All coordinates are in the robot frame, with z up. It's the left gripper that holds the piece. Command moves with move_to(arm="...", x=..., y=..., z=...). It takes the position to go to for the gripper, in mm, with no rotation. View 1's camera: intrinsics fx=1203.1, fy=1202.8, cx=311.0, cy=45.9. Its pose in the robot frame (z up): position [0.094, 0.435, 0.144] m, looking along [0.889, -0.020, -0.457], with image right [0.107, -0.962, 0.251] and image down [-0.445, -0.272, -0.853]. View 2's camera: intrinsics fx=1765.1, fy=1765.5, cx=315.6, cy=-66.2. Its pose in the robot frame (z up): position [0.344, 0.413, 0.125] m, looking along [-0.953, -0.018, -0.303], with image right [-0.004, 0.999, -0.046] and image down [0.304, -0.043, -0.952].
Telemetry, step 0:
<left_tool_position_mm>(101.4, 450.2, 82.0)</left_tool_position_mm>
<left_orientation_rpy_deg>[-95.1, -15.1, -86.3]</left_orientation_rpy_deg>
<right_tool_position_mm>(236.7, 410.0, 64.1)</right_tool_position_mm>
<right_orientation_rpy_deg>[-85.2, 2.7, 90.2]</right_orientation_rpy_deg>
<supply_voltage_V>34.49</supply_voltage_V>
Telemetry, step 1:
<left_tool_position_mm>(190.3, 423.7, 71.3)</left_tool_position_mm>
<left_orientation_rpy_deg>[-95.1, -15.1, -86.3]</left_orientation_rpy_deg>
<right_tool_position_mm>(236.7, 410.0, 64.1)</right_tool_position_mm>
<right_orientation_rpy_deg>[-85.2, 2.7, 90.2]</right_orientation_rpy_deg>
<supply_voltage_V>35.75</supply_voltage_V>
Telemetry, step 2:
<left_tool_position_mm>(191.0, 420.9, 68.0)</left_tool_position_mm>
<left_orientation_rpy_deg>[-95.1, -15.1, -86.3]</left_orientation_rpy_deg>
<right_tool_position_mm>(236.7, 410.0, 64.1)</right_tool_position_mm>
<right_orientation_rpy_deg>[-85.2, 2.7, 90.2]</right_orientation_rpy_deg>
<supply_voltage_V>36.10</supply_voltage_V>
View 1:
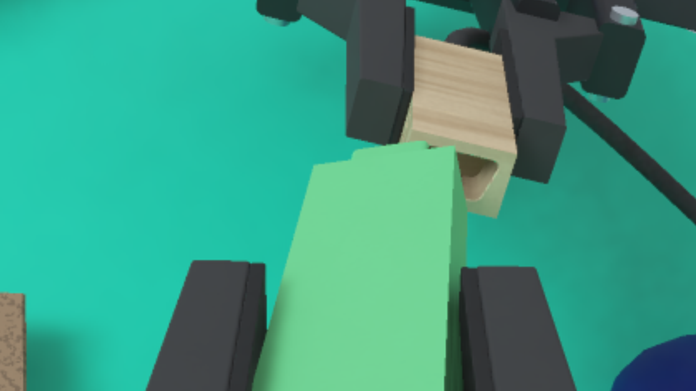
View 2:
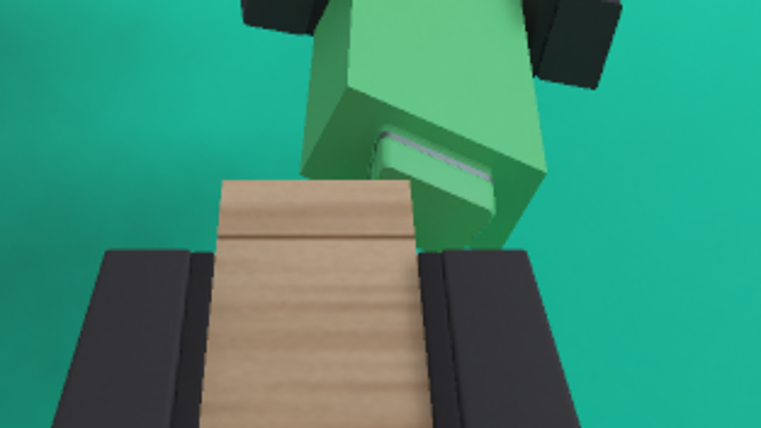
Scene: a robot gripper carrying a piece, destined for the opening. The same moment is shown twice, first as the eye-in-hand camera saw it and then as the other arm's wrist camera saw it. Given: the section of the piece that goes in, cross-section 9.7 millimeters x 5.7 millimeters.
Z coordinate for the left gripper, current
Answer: 68.0 mm
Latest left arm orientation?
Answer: [-95.1, -15.1, -86.3]
